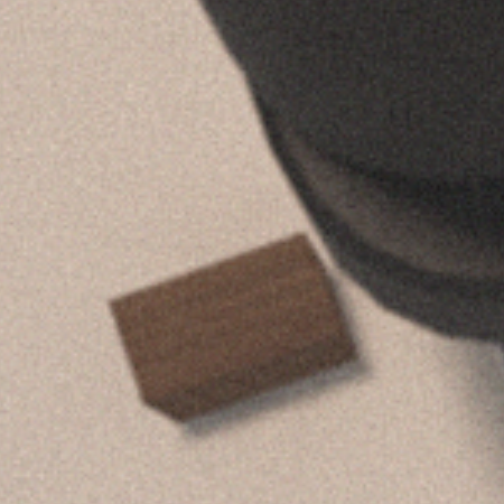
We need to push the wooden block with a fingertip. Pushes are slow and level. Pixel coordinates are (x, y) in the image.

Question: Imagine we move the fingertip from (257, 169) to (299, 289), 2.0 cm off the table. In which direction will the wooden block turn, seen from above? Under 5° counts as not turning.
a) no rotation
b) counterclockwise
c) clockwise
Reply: c

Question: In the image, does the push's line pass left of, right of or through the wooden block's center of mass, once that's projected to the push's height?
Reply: Right of it

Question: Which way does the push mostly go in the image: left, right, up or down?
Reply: down
